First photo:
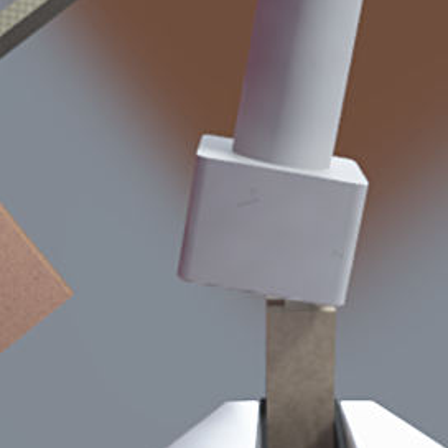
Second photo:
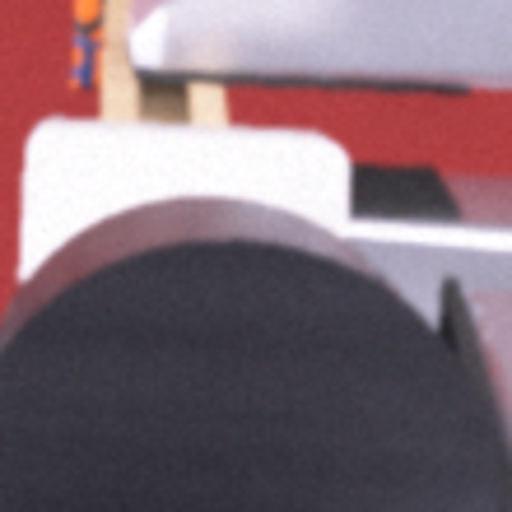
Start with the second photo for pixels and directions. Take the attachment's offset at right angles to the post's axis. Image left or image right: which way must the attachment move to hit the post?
Image left
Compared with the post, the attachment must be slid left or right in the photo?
Left
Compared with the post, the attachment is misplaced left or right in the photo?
Right
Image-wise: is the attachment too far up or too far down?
Too far down
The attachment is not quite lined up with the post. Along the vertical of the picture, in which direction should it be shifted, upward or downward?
Upward
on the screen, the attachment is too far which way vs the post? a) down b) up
a
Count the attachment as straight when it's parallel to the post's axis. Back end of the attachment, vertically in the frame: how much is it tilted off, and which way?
10°, up
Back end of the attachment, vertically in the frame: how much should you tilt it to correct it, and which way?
10°, down
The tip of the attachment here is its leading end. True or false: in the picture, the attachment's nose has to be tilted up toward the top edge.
True
